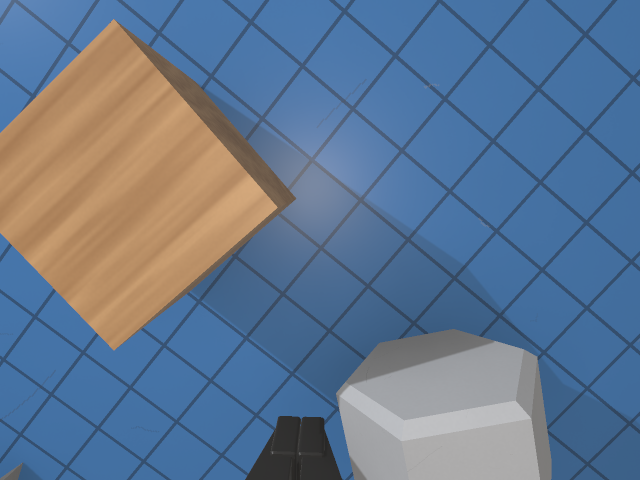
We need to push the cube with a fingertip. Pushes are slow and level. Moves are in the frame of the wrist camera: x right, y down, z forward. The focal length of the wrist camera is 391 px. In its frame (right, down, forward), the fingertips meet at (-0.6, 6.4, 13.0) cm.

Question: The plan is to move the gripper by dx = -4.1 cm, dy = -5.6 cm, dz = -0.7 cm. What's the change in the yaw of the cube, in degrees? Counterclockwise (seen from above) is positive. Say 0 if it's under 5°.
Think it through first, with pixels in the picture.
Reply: The push goes from (300, 433) to (168, 266).
In the picture, it goes mostly up.
The center of mass is at (162, 192). Projected to the push's height, it's at (175, 191).
The push's line passes left of the center of mass.
Pushing up, left of the center of mass, turns it clockwise.
Answer: -23
